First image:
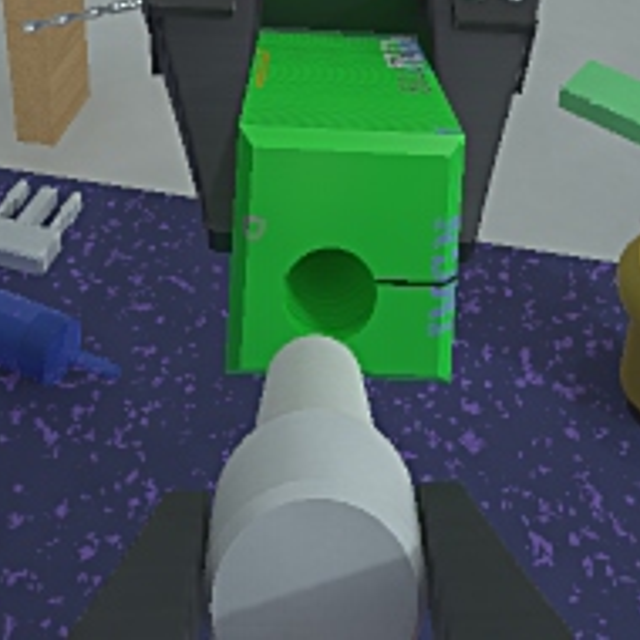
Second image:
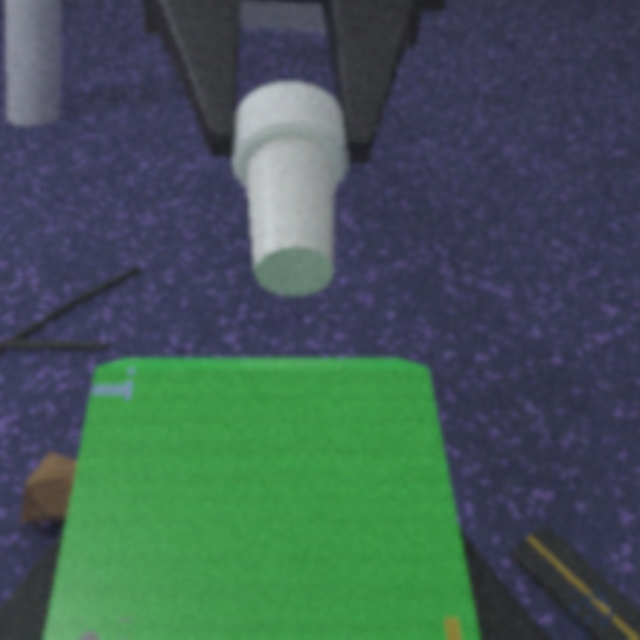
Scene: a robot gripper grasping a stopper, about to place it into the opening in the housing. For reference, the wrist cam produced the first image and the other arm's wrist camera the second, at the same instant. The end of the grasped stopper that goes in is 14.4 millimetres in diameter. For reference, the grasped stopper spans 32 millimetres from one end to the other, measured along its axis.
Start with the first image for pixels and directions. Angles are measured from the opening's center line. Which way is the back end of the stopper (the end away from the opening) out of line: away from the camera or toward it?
Toward it
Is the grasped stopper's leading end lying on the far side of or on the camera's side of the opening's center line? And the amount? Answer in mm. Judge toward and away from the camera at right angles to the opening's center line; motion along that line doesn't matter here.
Camera's side, 2.7 mm
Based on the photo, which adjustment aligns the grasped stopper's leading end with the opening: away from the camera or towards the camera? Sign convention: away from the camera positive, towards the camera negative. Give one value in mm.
2.7
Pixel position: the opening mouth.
(329, 294)
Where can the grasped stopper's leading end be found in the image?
(313, 383)
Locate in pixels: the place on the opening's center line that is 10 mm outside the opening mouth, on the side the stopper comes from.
(331, 331)
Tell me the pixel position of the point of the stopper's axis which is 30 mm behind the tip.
(314, 581)
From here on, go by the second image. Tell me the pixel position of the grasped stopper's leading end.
(294, 271)
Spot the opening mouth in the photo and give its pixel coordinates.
(279, 465)
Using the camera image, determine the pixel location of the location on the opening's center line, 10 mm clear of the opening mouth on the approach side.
(277, 386)
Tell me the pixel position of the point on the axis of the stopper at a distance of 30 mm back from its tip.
(289, 128)
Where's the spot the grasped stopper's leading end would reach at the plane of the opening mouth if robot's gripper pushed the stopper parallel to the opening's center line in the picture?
(301, 455)
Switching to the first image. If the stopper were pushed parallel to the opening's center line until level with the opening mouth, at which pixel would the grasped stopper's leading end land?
(312, 277)
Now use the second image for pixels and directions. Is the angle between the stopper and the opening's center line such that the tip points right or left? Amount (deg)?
0°
